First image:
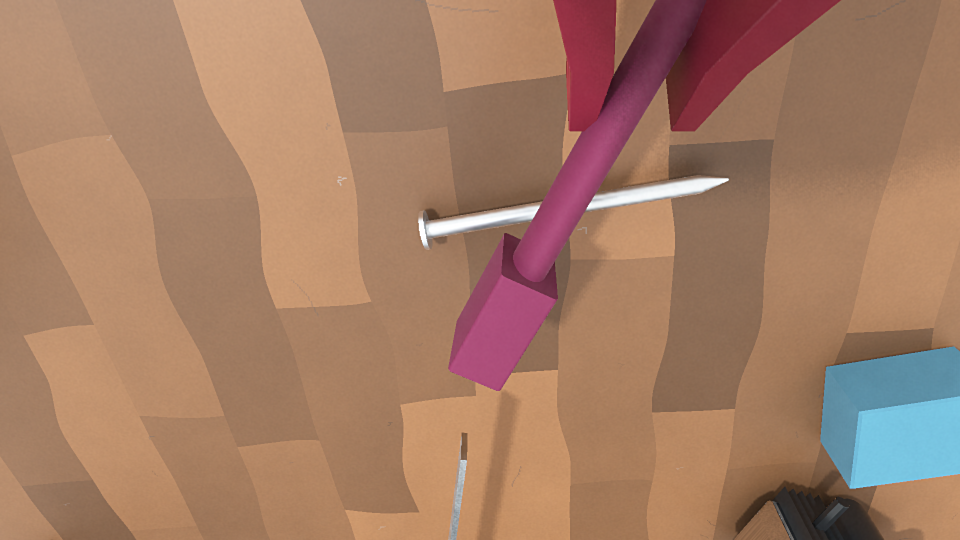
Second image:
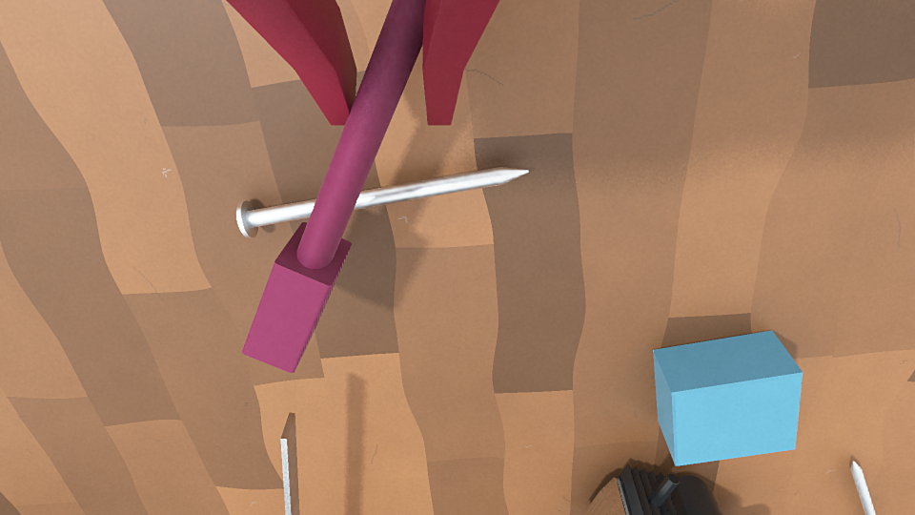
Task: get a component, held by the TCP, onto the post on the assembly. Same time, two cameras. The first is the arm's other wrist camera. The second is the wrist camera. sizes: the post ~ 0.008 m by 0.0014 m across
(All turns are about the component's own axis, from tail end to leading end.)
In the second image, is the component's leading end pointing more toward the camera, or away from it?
Away
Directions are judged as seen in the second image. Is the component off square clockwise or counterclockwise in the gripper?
Clockwise
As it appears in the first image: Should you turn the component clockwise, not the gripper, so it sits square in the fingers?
No
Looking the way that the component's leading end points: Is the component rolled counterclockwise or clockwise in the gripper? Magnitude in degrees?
Clockwise, 4 deg
